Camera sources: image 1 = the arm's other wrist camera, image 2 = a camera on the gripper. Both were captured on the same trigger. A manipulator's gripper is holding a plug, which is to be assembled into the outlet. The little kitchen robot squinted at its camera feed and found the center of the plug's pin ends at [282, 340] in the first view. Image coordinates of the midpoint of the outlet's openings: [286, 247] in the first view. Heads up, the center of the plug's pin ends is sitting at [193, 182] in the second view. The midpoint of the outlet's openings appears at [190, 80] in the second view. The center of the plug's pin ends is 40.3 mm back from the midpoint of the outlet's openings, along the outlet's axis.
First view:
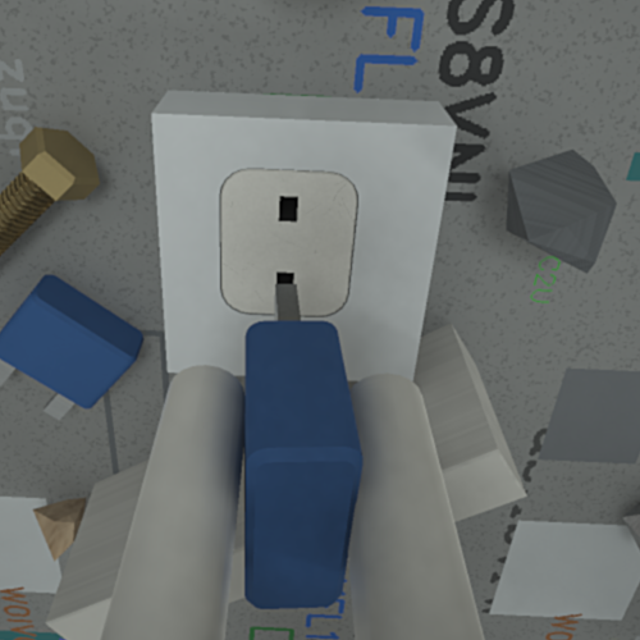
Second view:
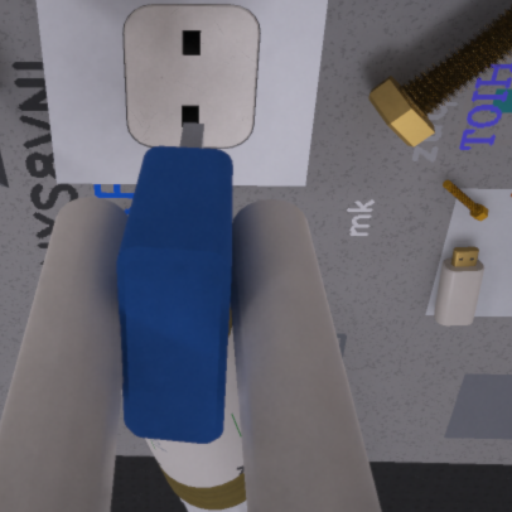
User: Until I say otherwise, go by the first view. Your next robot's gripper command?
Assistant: Swing the plug's back end 5 degrees left and 4 degrees towards the camera, pivoting on its tip. Move the plug 1.2 mm away from the camera. Then push it straight in.
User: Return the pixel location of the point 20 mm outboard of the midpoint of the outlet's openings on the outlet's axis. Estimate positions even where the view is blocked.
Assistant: [285, 289]
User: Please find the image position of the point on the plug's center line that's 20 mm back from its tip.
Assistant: [289, 418]
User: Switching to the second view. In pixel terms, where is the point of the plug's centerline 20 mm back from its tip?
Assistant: [185, 249]
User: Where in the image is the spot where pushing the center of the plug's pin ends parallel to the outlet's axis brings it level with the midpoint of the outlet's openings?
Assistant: [191, 84]
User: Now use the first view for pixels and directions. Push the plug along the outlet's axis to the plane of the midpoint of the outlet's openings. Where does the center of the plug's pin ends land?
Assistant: [286, 243]
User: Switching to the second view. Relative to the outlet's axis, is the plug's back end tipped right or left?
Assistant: Left
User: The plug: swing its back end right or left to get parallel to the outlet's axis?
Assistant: Right
